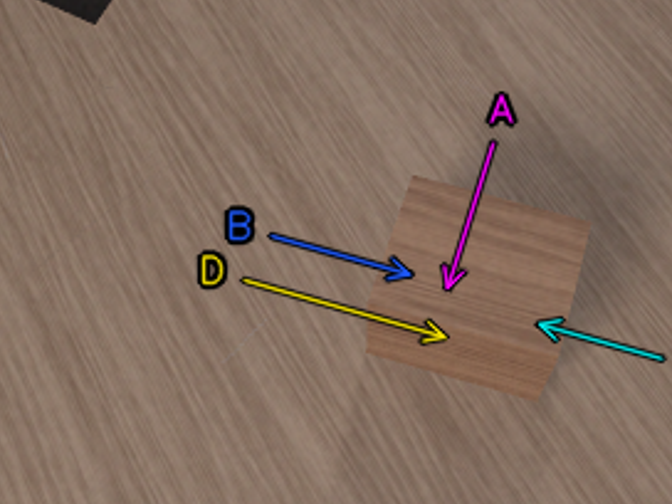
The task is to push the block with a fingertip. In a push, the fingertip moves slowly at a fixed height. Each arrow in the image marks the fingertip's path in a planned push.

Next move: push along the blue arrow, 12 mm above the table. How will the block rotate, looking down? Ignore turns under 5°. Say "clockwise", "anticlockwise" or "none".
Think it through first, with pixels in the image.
The push goes from (271, 236) to (409, 274).
In the image, it goes mostly right.
The center of mass is at (475, 289).
The push's line passes through the center of mass.
Pushing right, through the center of mass, slides it with almost no turn.
Answer: none
